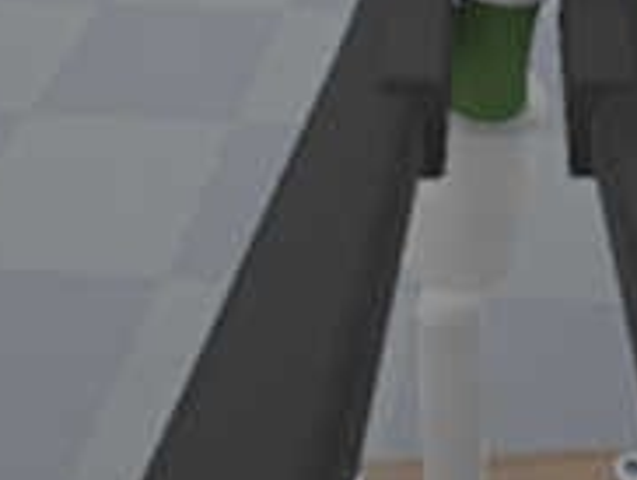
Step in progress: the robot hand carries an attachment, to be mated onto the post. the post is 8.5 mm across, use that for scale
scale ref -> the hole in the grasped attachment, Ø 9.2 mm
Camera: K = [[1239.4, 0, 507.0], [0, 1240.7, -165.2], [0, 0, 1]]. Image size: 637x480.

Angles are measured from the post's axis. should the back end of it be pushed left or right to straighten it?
left
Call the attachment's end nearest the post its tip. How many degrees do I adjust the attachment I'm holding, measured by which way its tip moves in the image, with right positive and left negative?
8°
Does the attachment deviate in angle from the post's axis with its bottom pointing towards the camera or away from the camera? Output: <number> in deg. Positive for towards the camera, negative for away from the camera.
-3
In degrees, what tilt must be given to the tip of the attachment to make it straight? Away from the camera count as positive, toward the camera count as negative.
-3°
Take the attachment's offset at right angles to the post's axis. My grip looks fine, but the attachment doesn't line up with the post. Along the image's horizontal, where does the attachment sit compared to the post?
To the right of it.
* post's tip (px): (450, 304)
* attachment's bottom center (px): (457, 249)
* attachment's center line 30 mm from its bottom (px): (489, 56)
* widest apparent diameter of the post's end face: 67 px
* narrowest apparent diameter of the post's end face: 49 px
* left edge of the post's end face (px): (417, 305)
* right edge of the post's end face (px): (483, 302)
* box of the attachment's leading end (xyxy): [398, 206, 517, 296]
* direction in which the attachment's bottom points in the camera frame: [-0.14, 0.89, 0.43]
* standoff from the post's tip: 7.0 mm
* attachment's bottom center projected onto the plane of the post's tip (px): (458, 292)
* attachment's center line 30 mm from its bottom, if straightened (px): (453, 48)
